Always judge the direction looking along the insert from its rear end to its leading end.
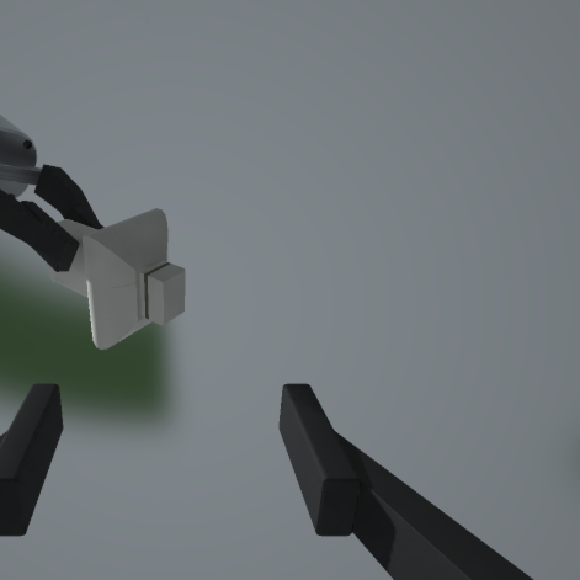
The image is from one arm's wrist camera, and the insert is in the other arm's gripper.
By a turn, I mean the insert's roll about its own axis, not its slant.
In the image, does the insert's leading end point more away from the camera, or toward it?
toward
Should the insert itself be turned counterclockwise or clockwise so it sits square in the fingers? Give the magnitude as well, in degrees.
counterclockwise, 20°
